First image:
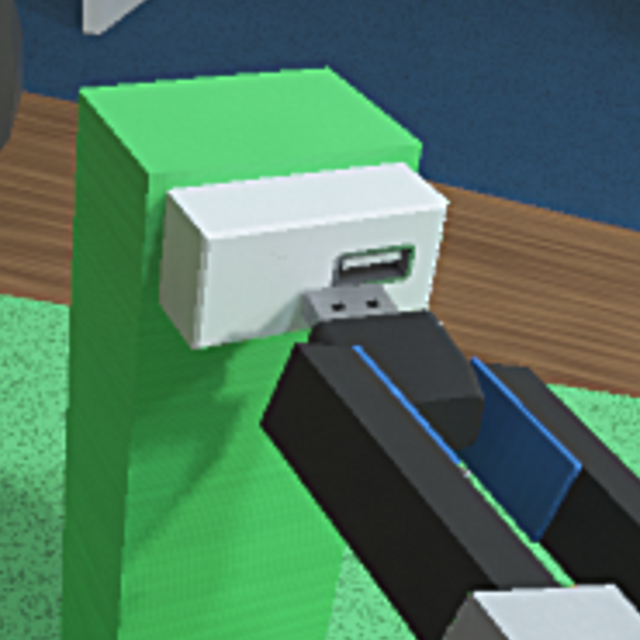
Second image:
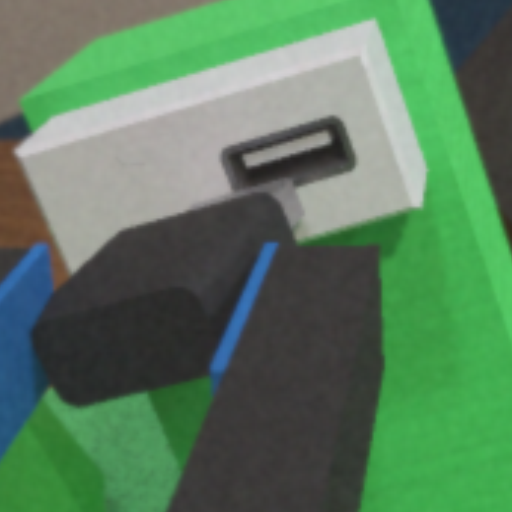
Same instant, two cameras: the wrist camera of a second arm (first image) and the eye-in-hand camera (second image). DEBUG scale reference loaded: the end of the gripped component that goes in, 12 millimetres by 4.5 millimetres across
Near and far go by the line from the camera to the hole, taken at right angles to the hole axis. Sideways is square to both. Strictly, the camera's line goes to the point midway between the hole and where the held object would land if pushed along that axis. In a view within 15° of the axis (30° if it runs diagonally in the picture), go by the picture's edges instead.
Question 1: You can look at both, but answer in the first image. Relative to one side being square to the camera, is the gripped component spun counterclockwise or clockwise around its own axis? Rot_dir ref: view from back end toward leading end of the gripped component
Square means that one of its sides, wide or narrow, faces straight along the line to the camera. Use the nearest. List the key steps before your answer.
Across its leading end, its midline runs from (302, 301) to (378, 294)
Square to the camera, that would run from (306, 320) to (375, 276)
So it's rolled about 33° clockwise
Answer: clockwise
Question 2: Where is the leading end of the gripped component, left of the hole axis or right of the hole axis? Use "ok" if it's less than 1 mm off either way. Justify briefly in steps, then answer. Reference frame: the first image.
Leading end at (340, 298), hole at (373, 267)
Gap along the axis ≈ 1.3 mm
Pushed straight in, it lands at (336, 293)
Its miss has a component of 44.8 px left
Scale that way ≈ 6.77 px/mm
Offset = 44.8 / 6.77 = 6.6 mm
Answer: left
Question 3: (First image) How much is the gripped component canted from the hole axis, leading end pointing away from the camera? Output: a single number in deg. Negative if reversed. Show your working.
Leading end at (340, 298)
20 mm back along its center line: (389, 374)
If it were straight, that would be at (409, 373)
The difference has a component of 11.5 px towards the camera
At about 4.91 px/mm, that's 11.5 / 4.91 = 2.3 mm
Its back end leans asin(2.3 / 20) = 7° that way, so its leading end points away from the camera
Answer: 7
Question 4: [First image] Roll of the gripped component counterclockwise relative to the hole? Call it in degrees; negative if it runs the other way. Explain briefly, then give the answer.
Across its leading end, its midline runs from (302, 301) to (378, 294)
Matched to the hole, that would run from (302, 300) to (378, 295)
So it's rolled about 2° counterclockwise
Answer: 2
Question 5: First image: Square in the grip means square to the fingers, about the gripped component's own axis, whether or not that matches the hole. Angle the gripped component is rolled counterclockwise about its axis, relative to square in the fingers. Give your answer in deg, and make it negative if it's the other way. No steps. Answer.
19
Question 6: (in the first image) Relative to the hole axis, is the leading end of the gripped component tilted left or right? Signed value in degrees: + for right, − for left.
6
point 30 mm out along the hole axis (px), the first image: (484, 380)
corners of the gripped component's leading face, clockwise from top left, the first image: (303, 288), (380, 281), (376, 307), (300, 315)
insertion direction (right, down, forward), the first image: [-0.39, -0.51, 0.77]
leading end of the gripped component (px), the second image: (248, 208)
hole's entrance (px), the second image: (288, 159)
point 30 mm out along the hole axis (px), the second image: (237, 267)
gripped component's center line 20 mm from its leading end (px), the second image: (179, 287)
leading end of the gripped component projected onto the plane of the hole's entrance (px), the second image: (250, 204)
